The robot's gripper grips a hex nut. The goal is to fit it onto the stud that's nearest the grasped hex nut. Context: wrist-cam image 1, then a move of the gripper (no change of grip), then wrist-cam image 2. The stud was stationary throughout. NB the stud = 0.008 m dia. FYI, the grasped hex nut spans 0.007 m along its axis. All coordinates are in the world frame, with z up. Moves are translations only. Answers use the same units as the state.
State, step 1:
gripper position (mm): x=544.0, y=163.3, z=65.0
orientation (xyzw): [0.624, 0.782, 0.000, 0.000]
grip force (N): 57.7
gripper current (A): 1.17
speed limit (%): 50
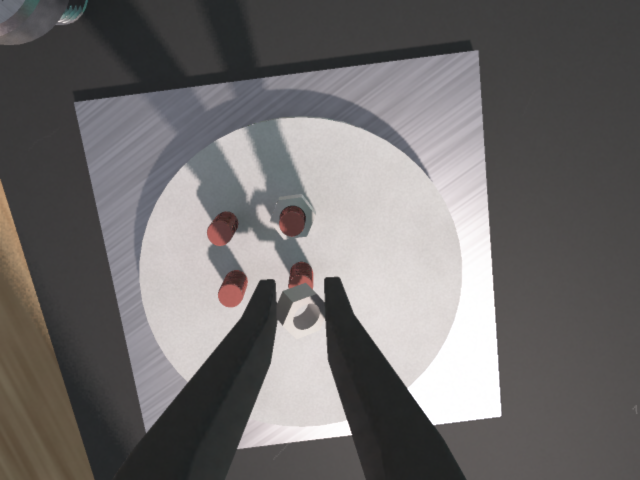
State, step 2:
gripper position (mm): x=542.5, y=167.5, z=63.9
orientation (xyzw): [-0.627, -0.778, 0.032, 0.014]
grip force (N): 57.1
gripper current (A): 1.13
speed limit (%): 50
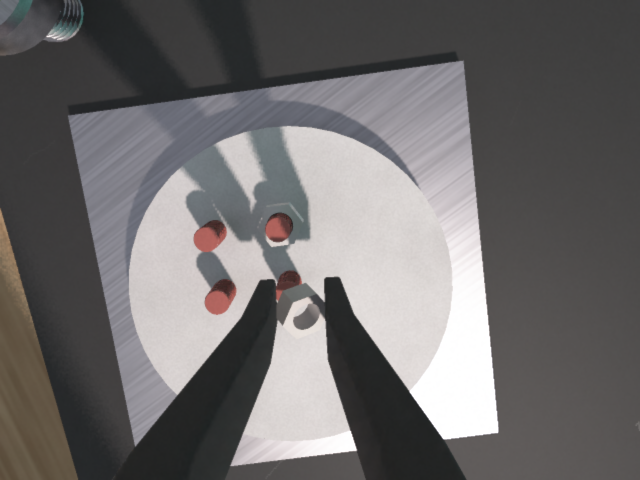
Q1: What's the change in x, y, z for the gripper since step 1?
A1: x=-1.5, y=4.2, z=-1.1
